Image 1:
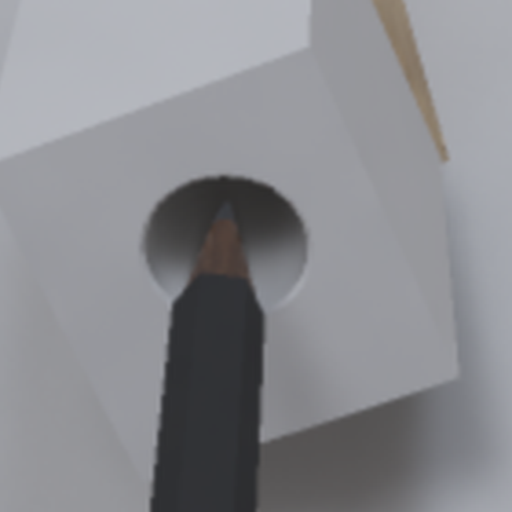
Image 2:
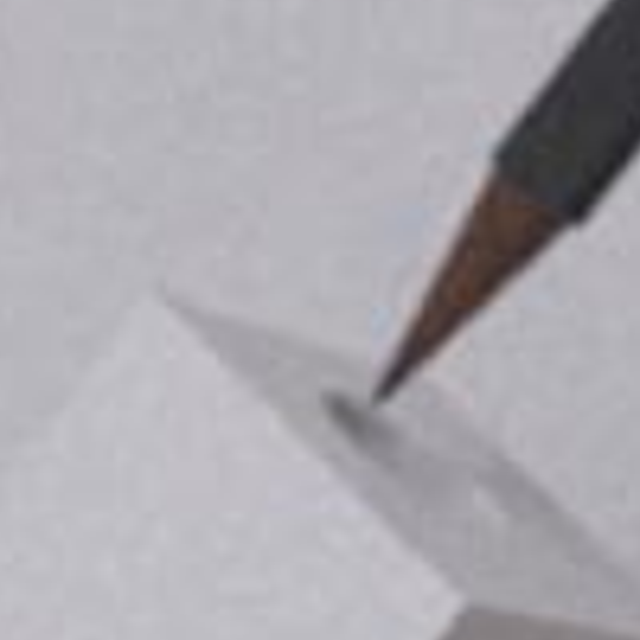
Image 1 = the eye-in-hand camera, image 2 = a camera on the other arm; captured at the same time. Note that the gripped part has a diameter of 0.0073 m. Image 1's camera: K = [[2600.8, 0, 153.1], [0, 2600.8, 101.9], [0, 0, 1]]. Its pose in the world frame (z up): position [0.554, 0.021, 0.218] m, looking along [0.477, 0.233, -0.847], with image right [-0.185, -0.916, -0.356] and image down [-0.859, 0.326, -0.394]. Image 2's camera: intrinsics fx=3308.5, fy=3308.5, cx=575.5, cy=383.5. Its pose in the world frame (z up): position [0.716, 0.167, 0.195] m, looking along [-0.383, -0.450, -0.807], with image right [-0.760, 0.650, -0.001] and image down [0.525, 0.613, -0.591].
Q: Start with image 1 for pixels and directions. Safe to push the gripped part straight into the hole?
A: No. Move the gripped part 5.4 mm away from the camera. Then guide it straight in.
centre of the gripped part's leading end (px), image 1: (226,206)
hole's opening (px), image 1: (226,250)
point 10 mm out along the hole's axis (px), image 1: (221,312)
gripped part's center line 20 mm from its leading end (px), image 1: (216,334)
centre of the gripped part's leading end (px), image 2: (373,404)
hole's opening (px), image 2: (416,462)
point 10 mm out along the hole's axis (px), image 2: (511,337)
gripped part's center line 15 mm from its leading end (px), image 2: (519,213)
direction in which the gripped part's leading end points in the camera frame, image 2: [-0.60, 0.78, 0.18]
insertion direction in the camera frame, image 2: [-0.60, 0.78, 0.17]
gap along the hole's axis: 2.0 mm
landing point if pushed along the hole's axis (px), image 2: (354,430)
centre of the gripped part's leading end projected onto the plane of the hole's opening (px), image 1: (227,194)
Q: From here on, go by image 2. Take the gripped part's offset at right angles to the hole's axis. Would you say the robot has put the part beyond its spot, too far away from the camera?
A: No
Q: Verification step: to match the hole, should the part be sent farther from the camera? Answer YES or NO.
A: YES
